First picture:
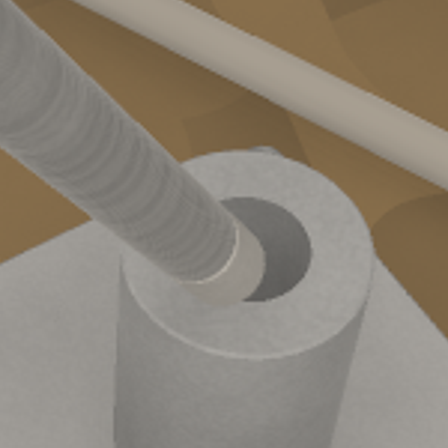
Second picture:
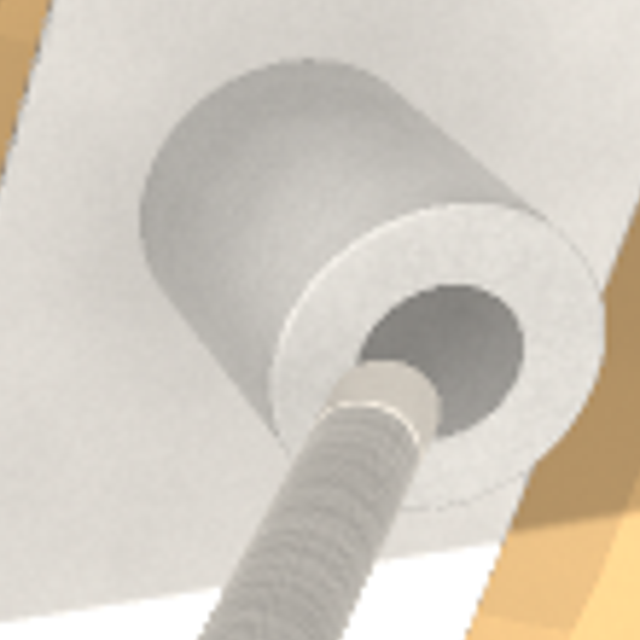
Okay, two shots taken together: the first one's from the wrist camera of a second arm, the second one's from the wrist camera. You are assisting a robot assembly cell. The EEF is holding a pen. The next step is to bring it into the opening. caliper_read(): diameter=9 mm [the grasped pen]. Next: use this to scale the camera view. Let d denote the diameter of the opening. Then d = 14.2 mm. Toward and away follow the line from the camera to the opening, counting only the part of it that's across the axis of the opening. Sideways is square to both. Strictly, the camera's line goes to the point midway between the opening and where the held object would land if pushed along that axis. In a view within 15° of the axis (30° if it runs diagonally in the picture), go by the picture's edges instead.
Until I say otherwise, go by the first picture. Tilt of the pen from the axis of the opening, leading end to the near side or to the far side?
far side
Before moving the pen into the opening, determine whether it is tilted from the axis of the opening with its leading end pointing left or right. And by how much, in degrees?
right, 18 degrees
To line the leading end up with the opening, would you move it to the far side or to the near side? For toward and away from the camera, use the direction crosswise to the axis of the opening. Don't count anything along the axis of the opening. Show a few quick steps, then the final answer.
The first picture: leading end at (226, 267), opening at (247, 248)
The second picture: leading end at (385, 406), opening at (439, 363)
Let g be the gap along the axis, d the offset away from the first picture's camera, and s the offset to the right in the first picture
s ≈ -1.9 mm
In the first picture it looks -2.4 mm out along the axis: 0.57 g + 0.82 d + 0.01 s = -2.4
In the second picture it looks -5.4 mm across the axis (right is positive): 0.99 d - 0.11 s = -5.4
Solving: g = 4.0 mm, d = -5.7 mm
=> far side
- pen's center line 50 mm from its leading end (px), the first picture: (51, 116)
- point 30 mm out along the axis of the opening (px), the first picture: (272, 71)
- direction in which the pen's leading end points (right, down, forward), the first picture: [0.39, 0.27, 0.88]
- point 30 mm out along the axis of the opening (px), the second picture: (579, 510)
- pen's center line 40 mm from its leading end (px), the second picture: (292, 593)
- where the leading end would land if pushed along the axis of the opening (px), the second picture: (369, 388)
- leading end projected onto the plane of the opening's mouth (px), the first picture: (224, 288)
